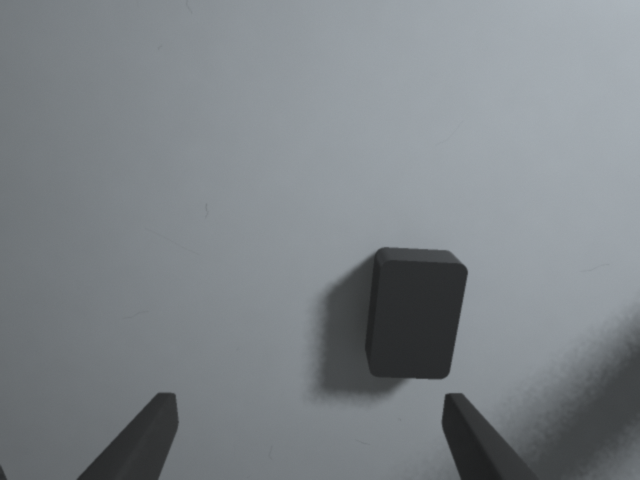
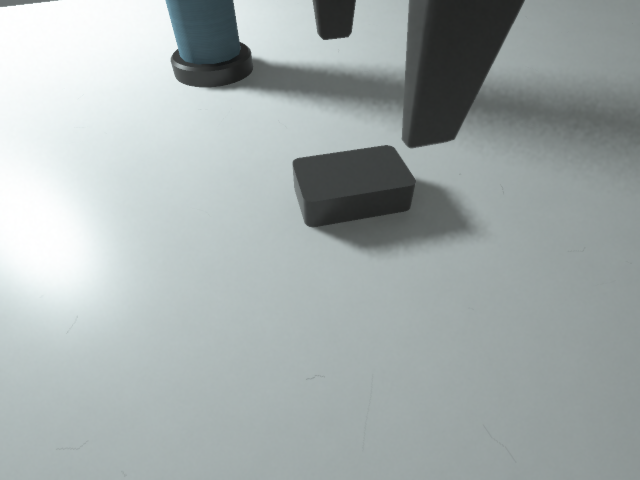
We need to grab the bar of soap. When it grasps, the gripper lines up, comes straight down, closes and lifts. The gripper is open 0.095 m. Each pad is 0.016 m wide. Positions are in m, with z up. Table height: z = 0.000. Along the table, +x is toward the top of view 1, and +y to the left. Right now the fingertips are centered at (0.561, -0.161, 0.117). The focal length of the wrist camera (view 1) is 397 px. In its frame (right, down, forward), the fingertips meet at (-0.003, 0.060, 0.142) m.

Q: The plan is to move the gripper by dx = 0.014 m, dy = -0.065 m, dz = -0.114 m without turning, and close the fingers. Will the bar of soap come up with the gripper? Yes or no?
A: Yes

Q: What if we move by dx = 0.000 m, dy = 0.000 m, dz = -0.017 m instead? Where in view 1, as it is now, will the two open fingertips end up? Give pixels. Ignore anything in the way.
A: (191, 378) and (430, 379)

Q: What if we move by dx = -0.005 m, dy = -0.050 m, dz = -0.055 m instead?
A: (317, 336) and (508, 337)

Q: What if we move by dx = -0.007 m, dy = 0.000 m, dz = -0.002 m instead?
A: (180, 420) and (440, 420)

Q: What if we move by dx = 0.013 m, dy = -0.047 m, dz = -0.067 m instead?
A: (311, 293) and (497, 294)
